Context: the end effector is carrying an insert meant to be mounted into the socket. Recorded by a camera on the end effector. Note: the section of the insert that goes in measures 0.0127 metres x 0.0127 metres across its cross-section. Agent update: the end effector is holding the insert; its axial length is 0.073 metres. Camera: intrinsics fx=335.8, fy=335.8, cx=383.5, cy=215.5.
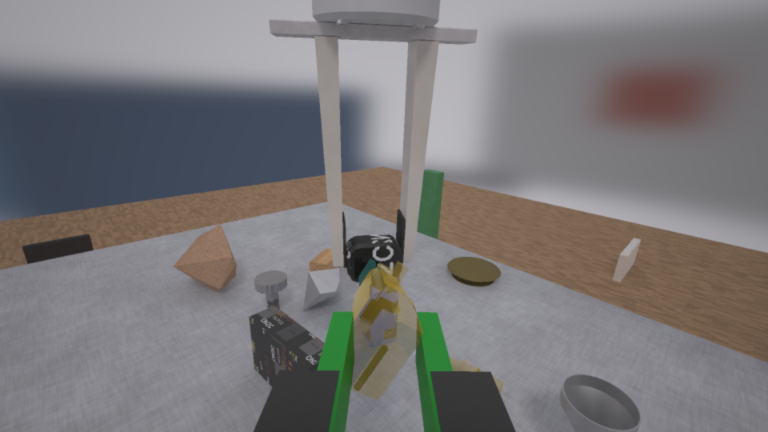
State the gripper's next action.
Swing the insert's rear end 4 deg right, pivoting on its leading end. Turn it 32 deg counterclockwise, as seen from its rear end. Move the insert 3.6 mm left. Then slide it straight in.
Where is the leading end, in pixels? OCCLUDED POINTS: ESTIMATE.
(374, 272)
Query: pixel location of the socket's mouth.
(366, 267)
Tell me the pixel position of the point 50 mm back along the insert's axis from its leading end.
(381, 324)
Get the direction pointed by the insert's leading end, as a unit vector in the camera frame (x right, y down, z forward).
[-0.09, -0.29, 0.95]
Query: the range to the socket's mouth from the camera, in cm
20.1 cm
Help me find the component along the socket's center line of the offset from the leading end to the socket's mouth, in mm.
9.6 mm
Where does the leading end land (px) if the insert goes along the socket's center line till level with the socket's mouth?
(371, 265)
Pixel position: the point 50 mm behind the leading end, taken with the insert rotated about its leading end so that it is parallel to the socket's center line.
(391, 324)
